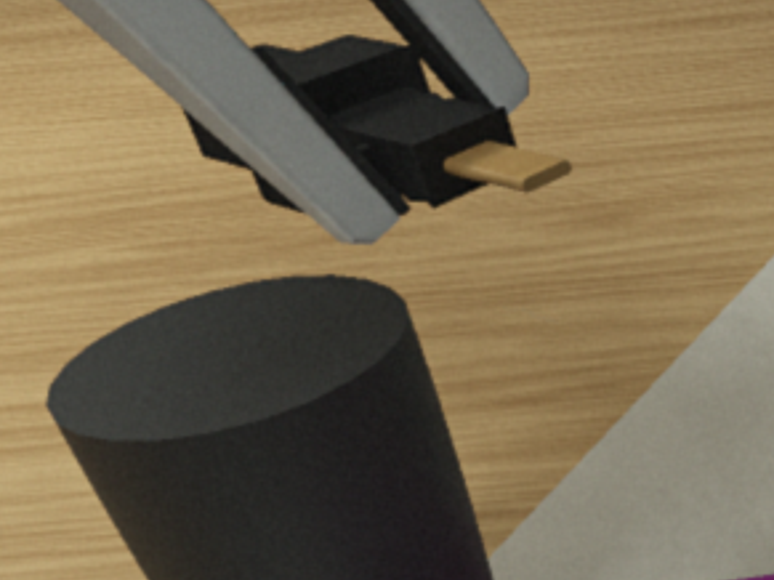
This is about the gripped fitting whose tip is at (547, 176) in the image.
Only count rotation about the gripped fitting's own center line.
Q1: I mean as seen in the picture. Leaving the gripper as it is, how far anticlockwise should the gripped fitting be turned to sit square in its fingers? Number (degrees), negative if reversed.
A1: 19
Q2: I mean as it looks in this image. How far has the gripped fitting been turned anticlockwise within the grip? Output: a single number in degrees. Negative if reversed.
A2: -19
